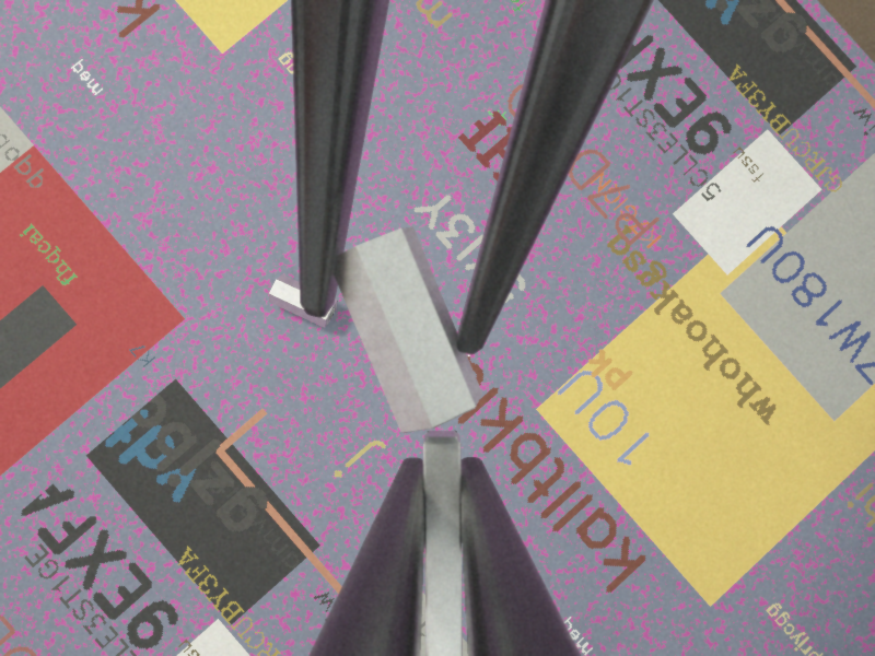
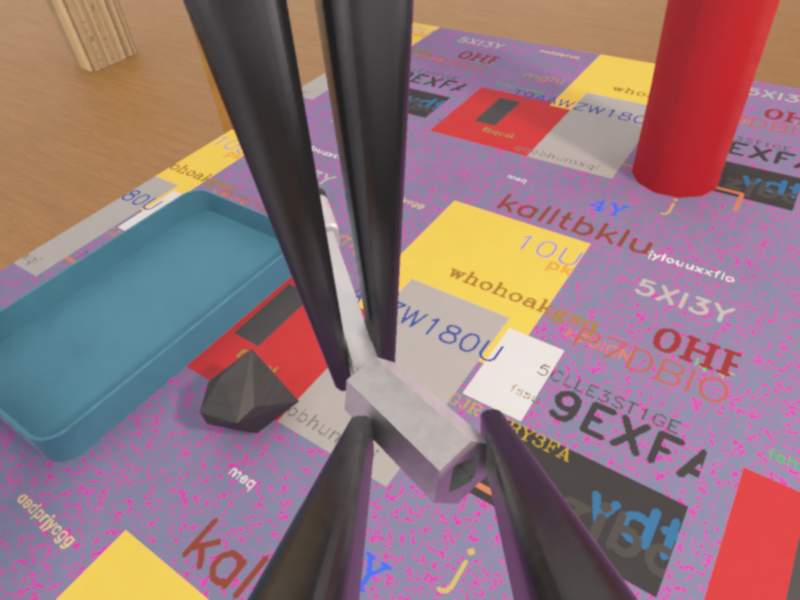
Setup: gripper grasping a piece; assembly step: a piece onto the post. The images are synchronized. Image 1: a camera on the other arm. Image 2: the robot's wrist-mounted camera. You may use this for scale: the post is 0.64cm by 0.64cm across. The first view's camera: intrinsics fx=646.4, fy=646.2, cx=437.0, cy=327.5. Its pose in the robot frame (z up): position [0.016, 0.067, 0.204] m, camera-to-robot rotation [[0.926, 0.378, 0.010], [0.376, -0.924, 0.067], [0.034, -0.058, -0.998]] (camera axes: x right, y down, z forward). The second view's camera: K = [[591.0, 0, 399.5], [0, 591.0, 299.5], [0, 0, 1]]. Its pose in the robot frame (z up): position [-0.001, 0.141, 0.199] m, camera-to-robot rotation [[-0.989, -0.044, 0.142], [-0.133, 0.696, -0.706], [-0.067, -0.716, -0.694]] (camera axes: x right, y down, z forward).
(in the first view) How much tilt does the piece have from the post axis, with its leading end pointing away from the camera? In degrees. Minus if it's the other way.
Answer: 1
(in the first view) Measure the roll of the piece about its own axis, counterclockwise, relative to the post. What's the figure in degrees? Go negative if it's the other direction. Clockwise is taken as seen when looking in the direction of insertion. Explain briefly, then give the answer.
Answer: Across its leading end, its midline runs from (407, 426) to (479, 401)
Matched to the post, that would run from (406, 429) to (480, 399)
So it's rolled about 13° clockwise
Answer: -13
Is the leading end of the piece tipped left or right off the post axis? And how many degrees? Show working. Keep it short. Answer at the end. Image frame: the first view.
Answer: Leading end at (443, 414)
30 mm back along its center line: (374, 250)
If it were straight, that would be at (441, 237)
The difference has a component of 67.0 px left
At about 5.99 px/mm, that's 67.0 / 5.99 = 11.2 mm
Its tail end leans asin(11.2 / 30) = 22° that way, so its leading end points right
Answer: Right, 22°
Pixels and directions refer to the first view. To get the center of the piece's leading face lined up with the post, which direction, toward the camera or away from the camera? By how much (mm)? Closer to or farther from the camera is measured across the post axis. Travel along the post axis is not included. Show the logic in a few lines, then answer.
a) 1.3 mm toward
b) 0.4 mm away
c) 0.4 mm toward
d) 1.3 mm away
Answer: The first view: leading end at (443, 414), post at (441, 433)
The second view: leading end at (370, 385), post at (368, 378)
Let g be the gap along the axis, d the offset away from the first view's camera, and s the offset to the right in the first view
s ≈ 0.3 mm
In the first view it looks 3.3 mm out along the axis: 0.97 g + 0.24 d = 3.3
In the second view it looks 1.6 mm out along the axis: 0.69 g + 0.72 d - 0.1 s = 1.6
Solving: g = 3.7 mm, d = -1.3 mm
Answer: d
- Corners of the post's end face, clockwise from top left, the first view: (427, 430), (456, 430), (457, 437), (426, 437)
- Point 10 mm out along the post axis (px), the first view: (441, 376)
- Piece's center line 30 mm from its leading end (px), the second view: (459, 469)
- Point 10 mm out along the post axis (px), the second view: (378, 409)
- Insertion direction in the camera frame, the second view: [-0.25, -0.55, 0.79]
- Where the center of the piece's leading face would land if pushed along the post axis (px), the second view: (367, 374)
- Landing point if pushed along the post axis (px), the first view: (443, 435)
